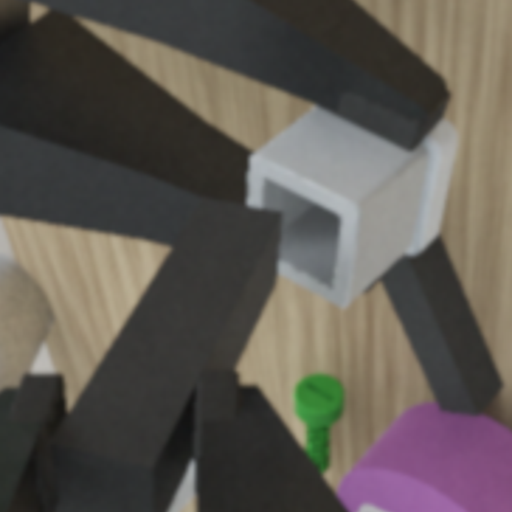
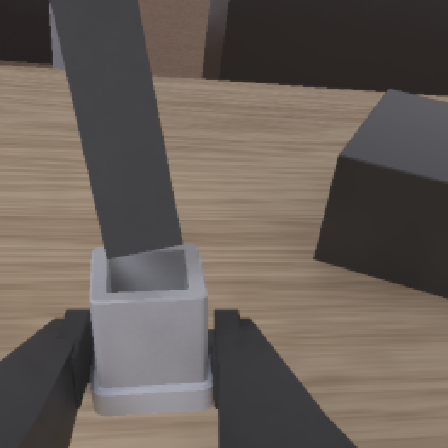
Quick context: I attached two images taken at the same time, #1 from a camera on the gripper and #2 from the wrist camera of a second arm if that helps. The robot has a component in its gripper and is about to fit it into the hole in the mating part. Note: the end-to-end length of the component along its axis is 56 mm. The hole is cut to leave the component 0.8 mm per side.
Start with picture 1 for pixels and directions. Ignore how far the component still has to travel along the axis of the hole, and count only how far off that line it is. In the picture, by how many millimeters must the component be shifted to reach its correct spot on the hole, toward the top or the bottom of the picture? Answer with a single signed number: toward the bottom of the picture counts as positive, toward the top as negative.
+4.7 mm

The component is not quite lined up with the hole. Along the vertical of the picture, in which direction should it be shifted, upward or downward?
Downward

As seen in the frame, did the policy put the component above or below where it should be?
Above

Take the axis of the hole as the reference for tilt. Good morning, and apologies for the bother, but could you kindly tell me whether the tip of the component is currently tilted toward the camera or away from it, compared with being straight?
Away

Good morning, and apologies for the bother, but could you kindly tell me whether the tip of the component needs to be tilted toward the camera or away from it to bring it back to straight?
Toward

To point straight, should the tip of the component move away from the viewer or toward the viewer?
toward

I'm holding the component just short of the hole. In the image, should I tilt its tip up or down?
Down

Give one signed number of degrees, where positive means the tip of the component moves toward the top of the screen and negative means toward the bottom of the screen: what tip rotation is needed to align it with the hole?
-13

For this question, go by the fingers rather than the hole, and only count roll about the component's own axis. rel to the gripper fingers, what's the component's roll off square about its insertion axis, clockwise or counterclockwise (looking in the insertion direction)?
clockwise

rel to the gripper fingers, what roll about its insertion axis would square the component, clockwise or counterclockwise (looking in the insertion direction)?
counterclockwise

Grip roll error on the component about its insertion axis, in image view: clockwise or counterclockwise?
clockwise

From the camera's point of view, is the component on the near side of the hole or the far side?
The far side.

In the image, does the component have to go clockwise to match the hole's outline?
Yes.

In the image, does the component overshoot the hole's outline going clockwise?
No.
